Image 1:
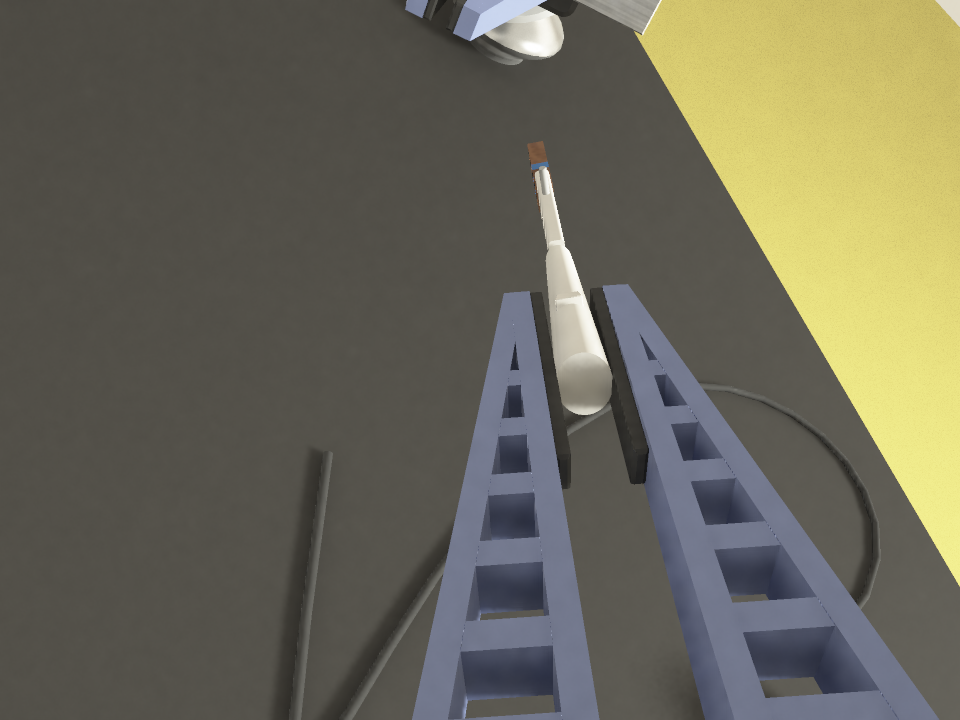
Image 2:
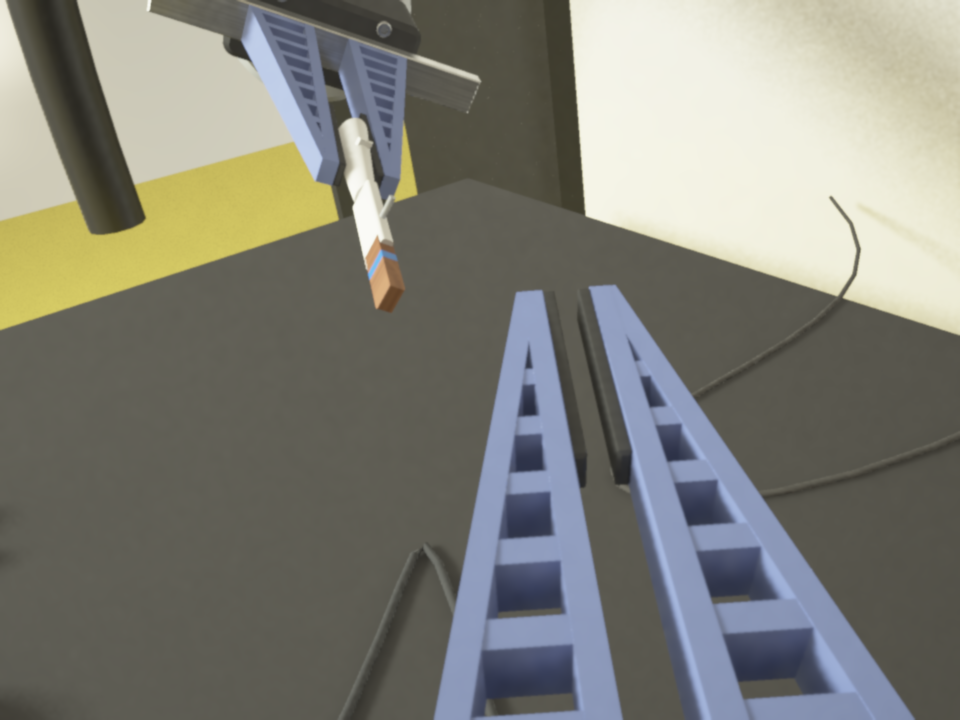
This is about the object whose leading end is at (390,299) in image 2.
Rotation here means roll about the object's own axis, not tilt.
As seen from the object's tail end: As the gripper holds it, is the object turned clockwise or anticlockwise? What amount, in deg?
Anticlockwise, 7 degrees

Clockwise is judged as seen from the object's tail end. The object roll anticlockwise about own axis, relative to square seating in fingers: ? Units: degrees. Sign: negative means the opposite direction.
+7

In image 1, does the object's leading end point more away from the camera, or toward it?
Away

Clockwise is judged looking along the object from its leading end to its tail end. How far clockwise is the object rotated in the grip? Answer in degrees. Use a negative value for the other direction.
+7
